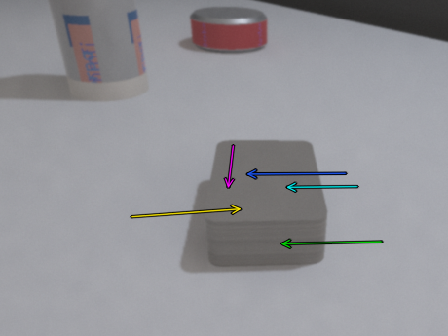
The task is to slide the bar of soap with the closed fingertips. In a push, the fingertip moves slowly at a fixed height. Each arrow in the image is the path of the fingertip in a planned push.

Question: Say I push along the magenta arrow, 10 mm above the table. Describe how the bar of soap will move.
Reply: It slides, and turns counterclockwise by about 15° (seen from above).
